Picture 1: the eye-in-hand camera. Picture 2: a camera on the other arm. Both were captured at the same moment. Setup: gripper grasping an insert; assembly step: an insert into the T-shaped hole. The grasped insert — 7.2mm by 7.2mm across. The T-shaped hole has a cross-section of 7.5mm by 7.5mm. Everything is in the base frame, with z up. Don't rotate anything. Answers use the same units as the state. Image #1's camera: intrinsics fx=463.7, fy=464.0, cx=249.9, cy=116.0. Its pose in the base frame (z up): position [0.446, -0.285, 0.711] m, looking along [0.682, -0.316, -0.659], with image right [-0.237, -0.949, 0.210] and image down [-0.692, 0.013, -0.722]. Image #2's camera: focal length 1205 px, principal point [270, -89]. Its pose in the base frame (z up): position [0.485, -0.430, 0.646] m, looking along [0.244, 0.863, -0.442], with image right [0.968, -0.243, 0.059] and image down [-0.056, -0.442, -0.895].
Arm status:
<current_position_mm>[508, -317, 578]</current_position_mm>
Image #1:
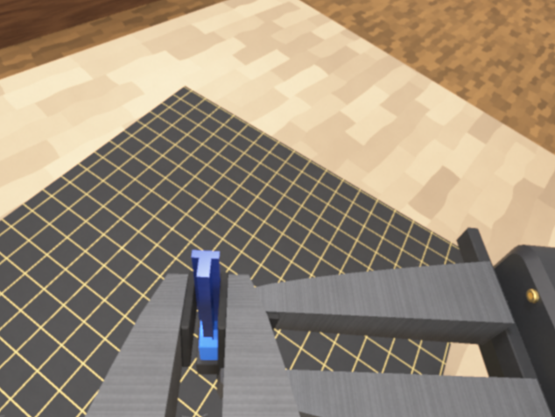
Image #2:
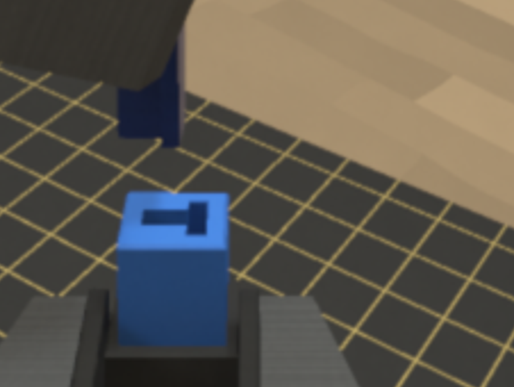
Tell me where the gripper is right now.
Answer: [508, -317, 578]
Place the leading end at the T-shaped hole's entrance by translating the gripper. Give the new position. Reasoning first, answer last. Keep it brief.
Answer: Now at [508, -317, 578]
Move by [2, -5, -9]
x: 508 + 2 = 510
y: -317 - 5 = -322
z: 578 - 9 = 569
=> [510, -322, 569]
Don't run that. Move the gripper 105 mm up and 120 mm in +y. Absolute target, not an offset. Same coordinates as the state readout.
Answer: [508, -197, 683]
